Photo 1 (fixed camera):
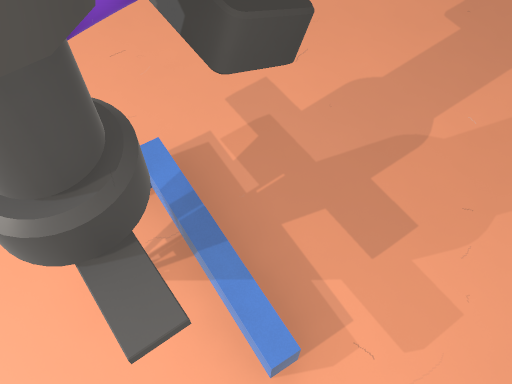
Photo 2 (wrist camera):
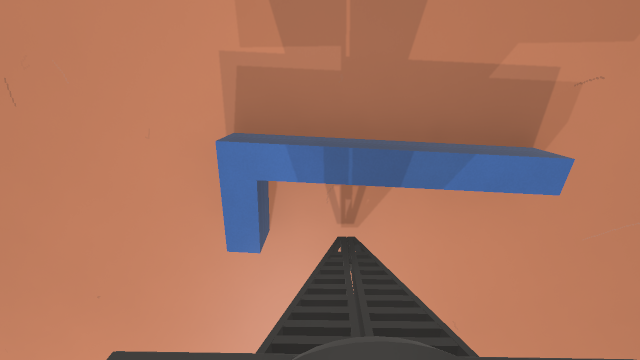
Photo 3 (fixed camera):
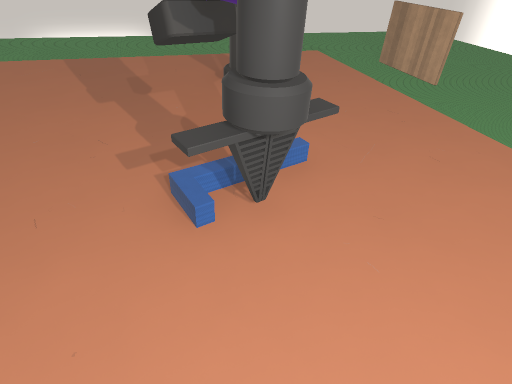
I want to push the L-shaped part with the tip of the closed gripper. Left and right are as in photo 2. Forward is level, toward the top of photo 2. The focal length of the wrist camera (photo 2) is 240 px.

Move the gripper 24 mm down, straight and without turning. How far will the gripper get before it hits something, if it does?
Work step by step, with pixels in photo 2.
Path of the gripper's tip: (346, 239) to (343, 218)
Height above the table: 5 mm to -18 mm
After 6 mm, a finger hits the table at (345, 231).
Answer: About 6 mm

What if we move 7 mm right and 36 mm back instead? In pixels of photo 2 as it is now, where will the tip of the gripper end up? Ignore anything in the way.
(355, 292)
